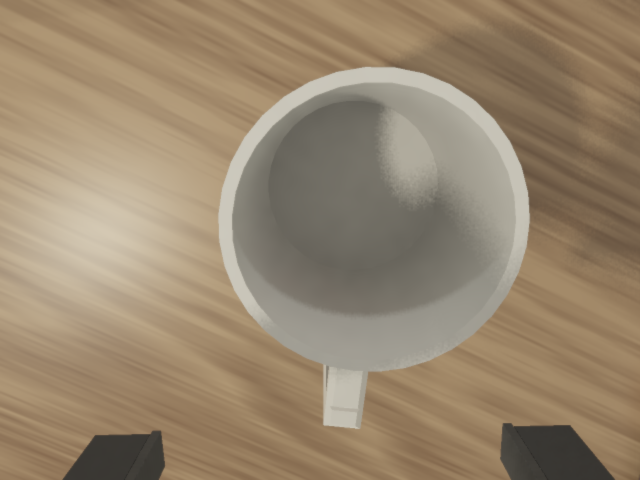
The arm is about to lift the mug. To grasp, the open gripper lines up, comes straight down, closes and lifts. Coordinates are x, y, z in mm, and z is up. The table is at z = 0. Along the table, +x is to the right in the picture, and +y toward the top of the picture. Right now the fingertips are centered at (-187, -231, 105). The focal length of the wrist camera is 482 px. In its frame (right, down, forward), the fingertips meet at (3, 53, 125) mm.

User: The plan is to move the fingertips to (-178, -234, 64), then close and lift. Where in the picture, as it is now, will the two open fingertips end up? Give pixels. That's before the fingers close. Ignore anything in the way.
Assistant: (229, 377) and (482, 371)

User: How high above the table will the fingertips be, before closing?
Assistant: 64 mm

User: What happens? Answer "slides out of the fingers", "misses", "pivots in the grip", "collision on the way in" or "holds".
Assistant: holds

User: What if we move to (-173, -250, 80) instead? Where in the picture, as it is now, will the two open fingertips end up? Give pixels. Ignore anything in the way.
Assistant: (236, 449) and (509, 443)

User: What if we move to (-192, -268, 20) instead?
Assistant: (218, 397) and (412, 393)

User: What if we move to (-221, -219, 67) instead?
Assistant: (96, 341) and (358, 335)

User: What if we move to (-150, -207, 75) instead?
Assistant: (307, 318) and (591, 311)

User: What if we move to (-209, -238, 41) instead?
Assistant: (162, 357) and (383, 352)

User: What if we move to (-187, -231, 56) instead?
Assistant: (208, 358) and (450, 352)
